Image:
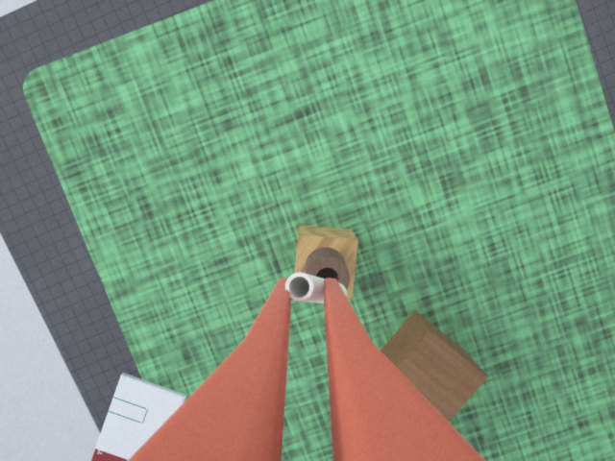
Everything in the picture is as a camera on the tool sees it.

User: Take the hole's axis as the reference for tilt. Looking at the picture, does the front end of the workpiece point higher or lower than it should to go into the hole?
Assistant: lower
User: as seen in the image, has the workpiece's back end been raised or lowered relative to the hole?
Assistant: it's been raised.
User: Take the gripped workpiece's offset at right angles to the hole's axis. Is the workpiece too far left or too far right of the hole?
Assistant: right
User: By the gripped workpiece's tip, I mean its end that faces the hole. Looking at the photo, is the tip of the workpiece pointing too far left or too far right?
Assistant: It's pointing too far right.
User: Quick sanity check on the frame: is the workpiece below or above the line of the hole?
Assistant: Above
